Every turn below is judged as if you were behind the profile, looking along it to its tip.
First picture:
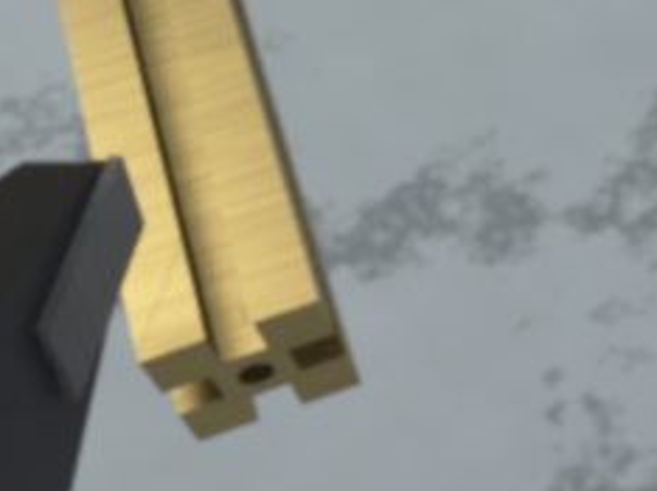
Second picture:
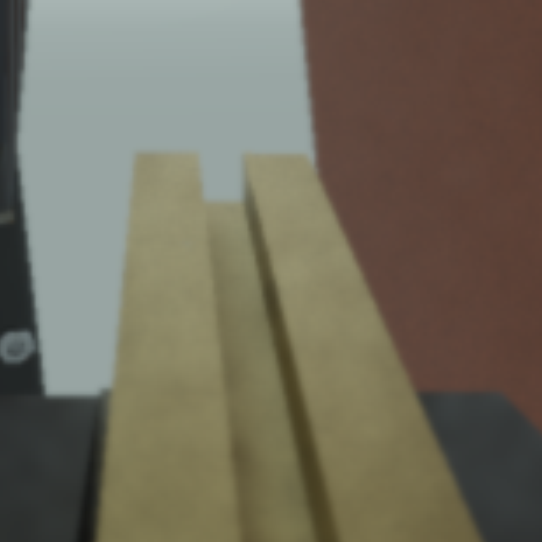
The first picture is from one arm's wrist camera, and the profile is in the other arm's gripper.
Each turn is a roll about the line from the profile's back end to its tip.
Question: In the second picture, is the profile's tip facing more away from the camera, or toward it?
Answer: Away
